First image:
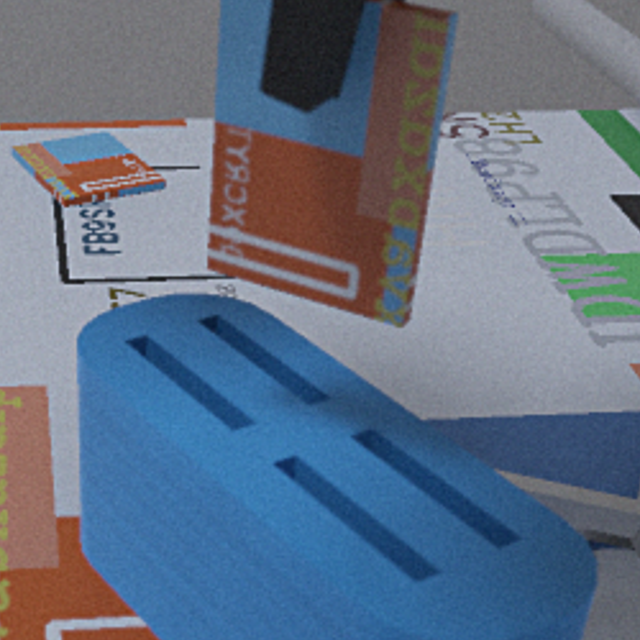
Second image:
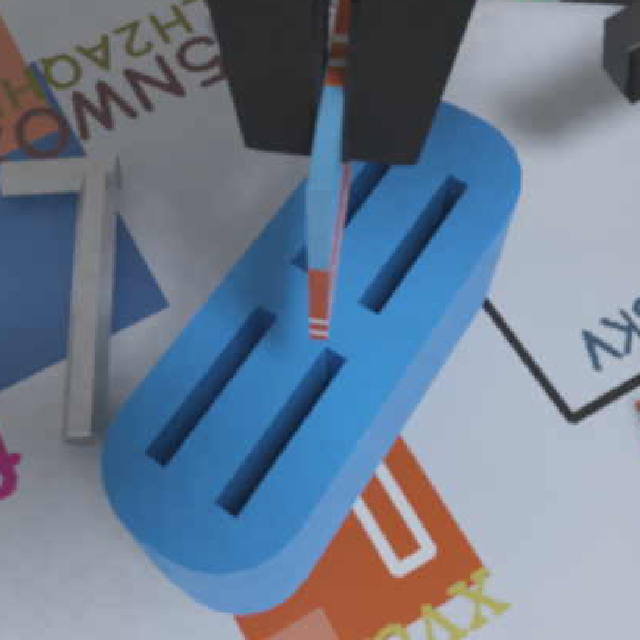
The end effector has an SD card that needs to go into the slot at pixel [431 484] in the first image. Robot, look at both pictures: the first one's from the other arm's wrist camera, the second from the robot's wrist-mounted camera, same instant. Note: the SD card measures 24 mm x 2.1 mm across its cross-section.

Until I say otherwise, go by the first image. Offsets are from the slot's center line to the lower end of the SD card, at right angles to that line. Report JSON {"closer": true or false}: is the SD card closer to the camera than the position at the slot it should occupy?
{"closer": false}
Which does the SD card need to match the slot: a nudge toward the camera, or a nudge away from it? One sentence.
It needs a nudge toward the camera.
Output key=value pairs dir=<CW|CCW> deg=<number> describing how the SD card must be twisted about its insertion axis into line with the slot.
dir=CW deg=26
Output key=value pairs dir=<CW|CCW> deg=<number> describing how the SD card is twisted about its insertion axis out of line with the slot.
dir=CCW deg=26
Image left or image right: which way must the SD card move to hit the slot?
Image right
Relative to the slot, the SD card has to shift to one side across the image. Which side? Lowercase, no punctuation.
right
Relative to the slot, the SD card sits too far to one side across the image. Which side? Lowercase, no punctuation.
left
